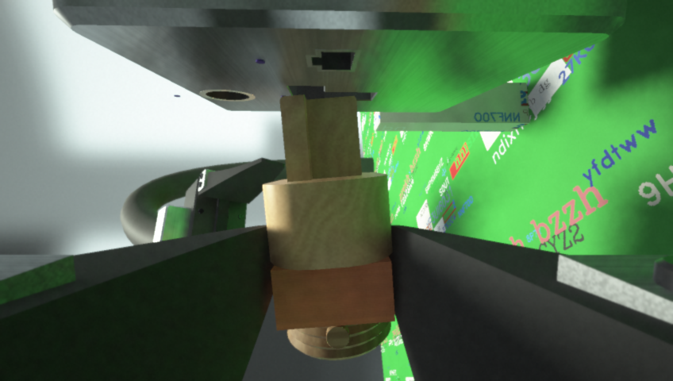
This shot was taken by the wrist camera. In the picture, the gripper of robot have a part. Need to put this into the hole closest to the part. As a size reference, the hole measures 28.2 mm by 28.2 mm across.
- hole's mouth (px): [333, 96]
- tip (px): [320, 101]
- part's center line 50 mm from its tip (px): [332, 237]
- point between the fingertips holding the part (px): [331, 246]
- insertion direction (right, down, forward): [0.00, -0.99, -0.11]
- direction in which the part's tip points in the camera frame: [-0.08, -0.99, -0.09]
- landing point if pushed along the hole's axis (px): [320, 98]

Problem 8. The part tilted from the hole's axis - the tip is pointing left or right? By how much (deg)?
left, 5°

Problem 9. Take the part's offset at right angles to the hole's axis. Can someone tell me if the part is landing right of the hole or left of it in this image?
It's landing left of it.

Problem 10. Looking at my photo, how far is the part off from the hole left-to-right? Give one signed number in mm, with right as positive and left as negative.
-4.5 mm

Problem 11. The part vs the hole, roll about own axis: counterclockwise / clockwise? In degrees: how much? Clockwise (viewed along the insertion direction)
counterclockwise, 2°

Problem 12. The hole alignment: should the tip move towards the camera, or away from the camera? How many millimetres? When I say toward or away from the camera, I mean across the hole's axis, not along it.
towards, 2.7 mm

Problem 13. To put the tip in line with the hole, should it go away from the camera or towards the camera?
towards
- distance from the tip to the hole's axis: 5.3 mm
